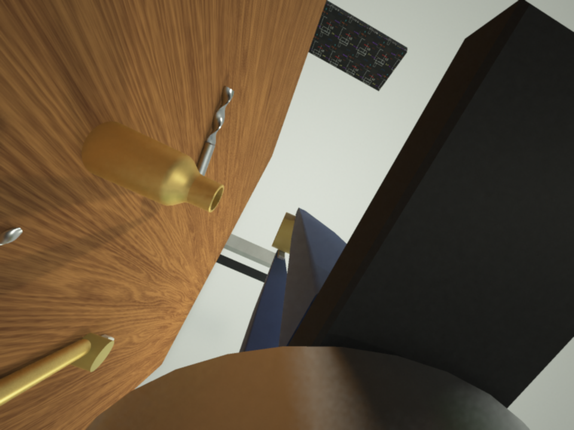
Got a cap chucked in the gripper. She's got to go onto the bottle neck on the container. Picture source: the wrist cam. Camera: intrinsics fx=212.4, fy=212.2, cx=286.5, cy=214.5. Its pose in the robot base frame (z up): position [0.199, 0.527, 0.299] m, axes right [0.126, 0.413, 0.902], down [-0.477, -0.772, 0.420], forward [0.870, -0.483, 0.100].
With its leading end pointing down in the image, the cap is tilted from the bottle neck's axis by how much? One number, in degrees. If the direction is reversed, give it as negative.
1

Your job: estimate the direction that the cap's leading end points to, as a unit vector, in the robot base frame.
[0.06, -0.07, -1.00]

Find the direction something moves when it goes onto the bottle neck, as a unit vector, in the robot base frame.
[0.00, 0.00, -1.00]

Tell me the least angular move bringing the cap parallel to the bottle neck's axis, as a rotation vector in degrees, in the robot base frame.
[4, 4, 0]

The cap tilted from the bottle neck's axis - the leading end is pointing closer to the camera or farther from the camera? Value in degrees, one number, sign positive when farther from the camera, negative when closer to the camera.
5

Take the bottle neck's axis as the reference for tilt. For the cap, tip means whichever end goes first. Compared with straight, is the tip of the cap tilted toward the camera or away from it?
The tip is tilted 5° away from the camera.

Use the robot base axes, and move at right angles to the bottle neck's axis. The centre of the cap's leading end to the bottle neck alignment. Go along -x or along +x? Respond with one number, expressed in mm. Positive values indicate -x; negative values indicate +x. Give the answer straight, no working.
2.5

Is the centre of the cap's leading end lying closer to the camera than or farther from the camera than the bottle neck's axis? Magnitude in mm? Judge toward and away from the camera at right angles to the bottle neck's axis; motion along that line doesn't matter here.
Can't tell exactly from this view: somewhere between 5.0 mm closer and 7.0 mm farther. A closer look or another angle would help.
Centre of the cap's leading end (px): (278, 228)
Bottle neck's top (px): (217, 198)
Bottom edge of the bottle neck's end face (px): (210, 212)
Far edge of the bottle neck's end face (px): (219, 200)
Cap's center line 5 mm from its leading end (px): (285, 231)
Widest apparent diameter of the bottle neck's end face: 29 px
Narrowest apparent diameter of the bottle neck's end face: 7 px
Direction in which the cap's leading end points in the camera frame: [-0.92, -0.40, -0.01]
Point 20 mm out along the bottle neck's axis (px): (245, 211)
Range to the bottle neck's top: 14.7 cm
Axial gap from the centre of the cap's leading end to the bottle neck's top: 45.5 mm
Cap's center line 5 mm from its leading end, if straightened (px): (285, 231)
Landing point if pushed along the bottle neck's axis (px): (217, 201)
